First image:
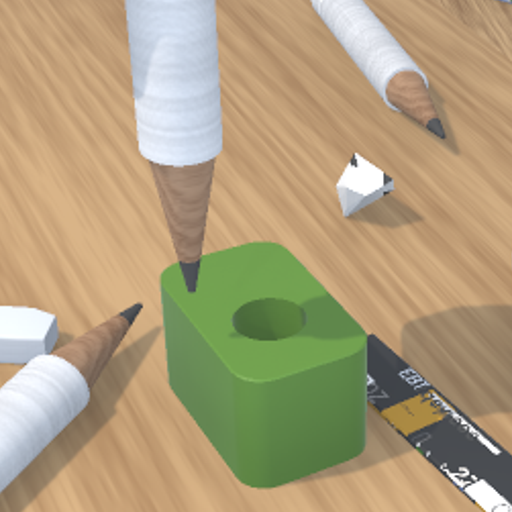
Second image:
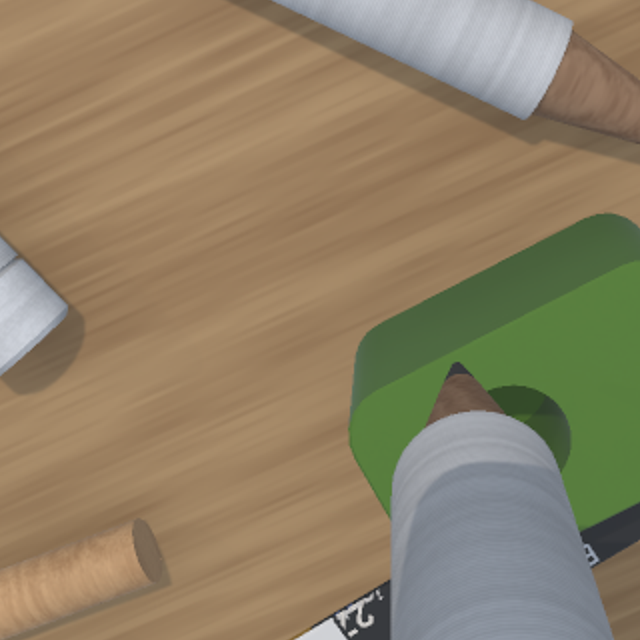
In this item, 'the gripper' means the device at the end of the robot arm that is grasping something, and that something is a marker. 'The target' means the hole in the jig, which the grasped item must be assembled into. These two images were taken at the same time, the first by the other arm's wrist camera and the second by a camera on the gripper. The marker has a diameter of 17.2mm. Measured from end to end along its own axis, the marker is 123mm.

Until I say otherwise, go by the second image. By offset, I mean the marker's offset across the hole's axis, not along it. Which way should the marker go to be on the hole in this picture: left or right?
right
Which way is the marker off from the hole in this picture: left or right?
left
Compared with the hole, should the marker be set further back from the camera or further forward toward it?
Further back
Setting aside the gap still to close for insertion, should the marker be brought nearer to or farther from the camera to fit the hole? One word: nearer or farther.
farther
